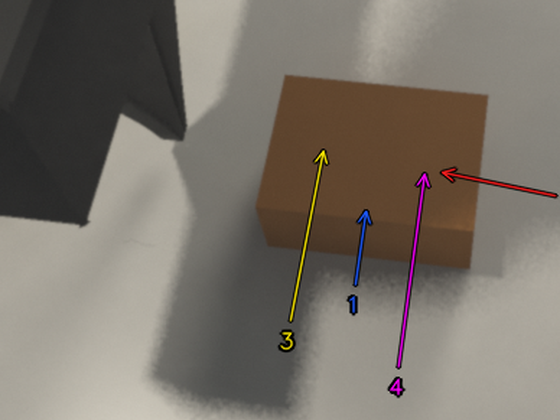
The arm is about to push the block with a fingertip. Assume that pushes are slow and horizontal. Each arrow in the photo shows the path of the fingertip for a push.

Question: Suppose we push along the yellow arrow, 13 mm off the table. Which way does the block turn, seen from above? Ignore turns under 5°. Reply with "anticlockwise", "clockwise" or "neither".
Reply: clockwise
